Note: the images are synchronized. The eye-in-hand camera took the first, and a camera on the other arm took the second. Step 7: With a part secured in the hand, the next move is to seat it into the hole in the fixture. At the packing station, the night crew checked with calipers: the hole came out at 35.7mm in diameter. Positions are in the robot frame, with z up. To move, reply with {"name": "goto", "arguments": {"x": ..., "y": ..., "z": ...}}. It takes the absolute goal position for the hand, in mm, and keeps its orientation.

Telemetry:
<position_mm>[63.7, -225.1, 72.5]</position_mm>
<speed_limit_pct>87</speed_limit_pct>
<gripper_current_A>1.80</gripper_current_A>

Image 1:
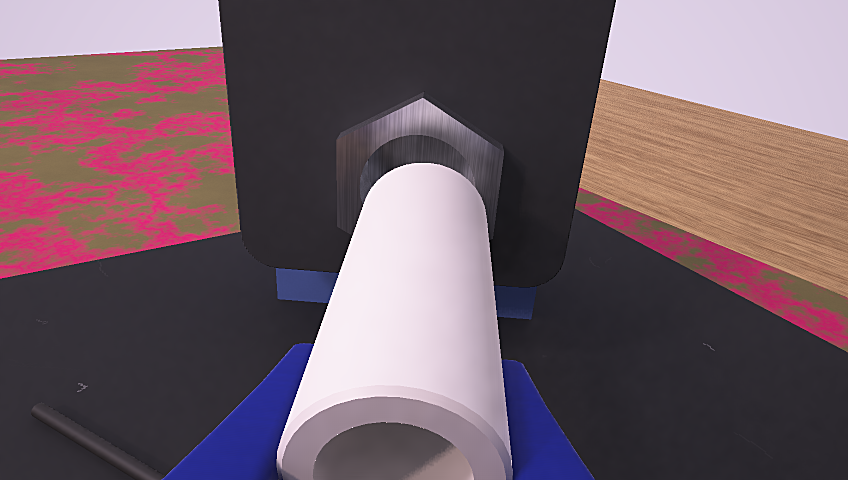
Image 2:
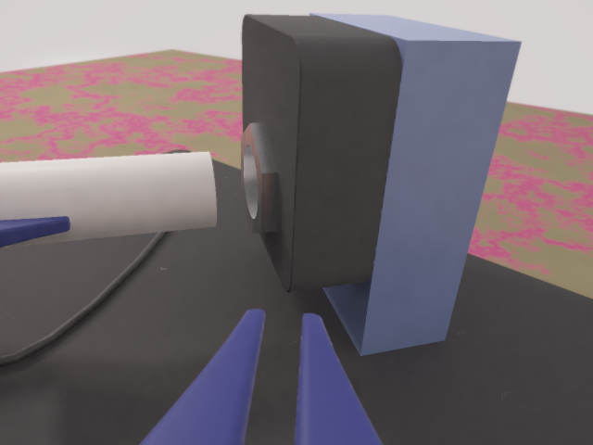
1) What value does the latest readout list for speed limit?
87%
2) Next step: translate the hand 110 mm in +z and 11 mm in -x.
{"name": "goto", "arguments": {"x": 52.7, "y": -225.1, "z": 182.5}}
